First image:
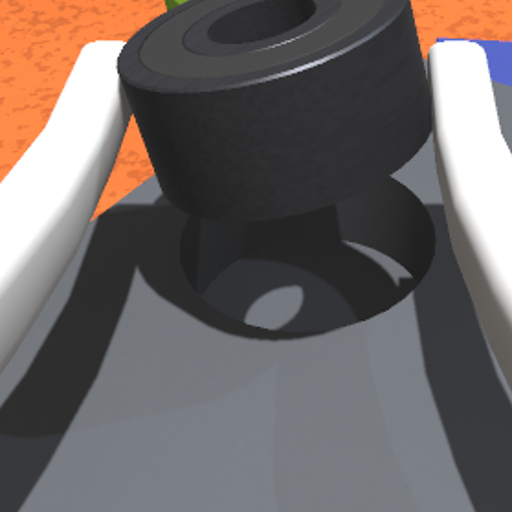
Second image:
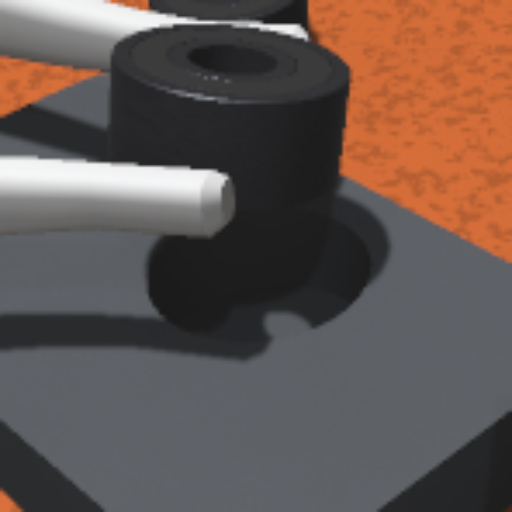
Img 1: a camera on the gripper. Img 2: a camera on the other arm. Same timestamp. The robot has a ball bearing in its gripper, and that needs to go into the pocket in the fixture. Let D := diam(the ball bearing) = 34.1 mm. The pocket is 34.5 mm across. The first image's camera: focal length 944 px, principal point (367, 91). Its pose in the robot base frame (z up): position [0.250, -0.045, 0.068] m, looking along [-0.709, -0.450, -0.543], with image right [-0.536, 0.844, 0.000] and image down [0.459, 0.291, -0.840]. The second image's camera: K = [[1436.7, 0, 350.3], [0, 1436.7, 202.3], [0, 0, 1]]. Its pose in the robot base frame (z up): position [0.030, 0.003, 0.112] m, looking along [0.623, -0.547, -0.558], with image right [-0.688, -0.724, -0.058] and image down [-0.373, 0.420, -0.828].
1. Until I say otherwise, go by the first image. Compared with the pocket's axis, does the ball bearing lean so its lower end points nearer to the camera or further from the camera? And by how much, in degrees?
Nearer, 8°

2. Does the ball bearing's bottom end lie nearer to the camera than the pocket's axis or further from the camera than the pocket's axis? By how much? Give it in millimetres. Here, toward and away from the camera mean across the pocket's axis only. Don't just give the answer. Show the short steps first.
The first image: lower end at (296, 139), pocket at (308, 235)
The second image: lower end at (224, 162), pocket at (258, 270)
Let g be the gap along the axis, d the offset away from the first image's camera, and s the offset to the right in the first image
s ≈ -1.0 mm
In the first image it looks 11.6 mm out along the axis: 0.75 g + 0.66 d = 11.6
In the second image it looks -3.2 mm across the axis (right is positive): 0.96 d - 0.28 s = -3.2
Solving: g = 18.7 mm, d = -3.6 mm
=> Nearer, 3.6 mm

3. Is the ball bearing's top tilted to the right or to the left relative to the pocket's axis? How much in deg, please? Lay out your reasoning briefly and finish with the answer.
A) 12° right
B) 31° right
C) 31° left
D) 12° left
Lower end at (296, 139)
10 mm back along its center line: (275, 65)
If it were straight, that would be at (292, 68)
The difference has a component of 17.7 px to the left
At about 8.66 px/mm, that's 17.7 / 8.66 = 2.0 mm
Its top leans asin(2.0 / 10) = 12° that way, so its lower end points to the right
=> D
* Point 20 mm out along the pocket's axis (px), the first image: (302, 113)
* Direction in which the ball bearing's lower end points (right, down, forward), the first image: [0.22, 0.88, 0.43]
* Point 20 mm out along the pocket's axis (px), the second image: (245, 159)
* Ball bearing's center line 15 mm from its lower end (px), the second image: (232, 65)
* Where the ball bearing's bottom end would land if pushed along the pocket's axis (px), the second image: (237, 265)
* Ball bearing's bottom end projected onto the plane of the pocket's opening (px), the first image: (302, 254)
